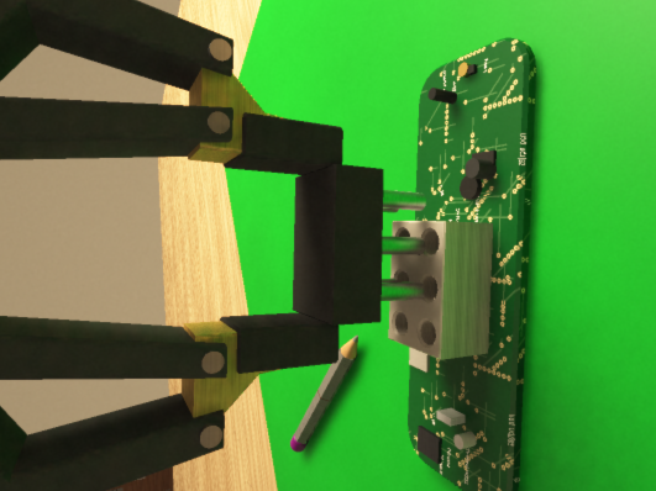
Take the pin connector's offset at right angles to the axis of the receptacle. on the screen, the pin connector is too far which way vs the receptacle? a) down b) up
b
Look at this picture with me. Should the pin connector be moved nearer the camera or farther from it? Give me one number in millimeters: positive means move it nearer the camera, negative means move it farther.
+2.3 mm
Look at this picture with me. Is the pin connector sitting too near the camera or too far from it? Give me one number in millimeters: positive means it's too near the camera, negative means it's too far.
-2.3 mm
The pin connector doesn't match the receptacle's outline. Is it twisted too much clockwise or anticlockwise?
anticlockwise
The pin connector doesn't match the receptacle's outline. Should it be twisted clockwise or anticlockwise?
clockwise
